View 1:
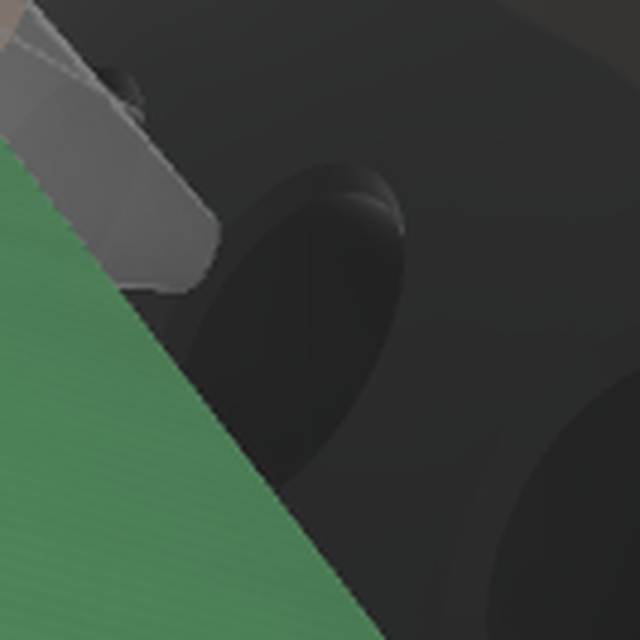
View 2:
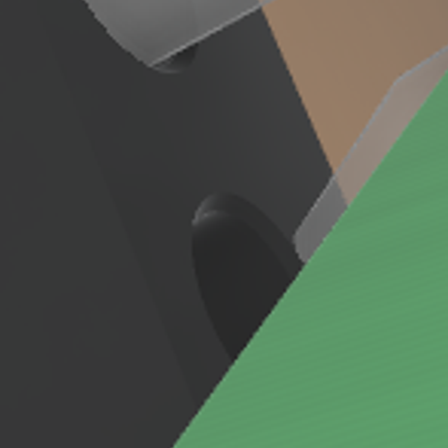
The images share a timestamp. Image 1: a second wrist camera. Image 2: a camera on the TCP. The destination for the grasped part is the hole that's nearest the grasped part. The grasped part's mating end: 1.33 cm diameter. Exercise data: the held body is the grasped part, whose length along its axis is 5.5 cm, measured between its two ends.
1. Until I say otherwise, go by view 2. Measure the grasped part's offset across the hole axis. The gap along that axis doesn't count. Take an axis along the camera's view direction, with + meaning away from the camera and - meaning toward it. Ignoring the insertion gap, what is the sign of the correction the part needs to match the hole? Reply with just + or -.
-
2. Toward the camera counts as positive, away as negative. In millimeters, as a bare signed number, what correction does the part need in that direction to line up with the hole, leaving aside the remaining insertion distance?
1.6
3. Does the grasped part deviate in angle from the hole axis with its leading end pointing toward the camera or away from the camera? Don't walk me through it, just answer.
away
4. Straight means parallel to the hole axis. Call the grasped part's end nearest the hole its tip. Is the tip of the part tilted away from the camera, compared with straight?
Yes
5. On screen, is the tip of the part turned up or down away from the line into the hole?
down
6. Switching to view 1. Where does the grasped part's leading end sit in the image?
(196, 253)
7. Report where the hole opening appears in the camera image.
(267, 335)
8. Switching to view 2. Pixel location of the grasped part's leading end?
(310, 253)
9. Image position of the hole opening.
(265, 302)
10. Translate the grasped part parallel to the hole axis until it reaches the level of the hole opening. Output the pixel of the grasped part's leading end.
(265, 276)
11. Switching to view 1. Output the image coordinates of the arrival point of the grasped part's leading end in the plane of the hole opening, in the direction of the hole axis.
(266, 295)
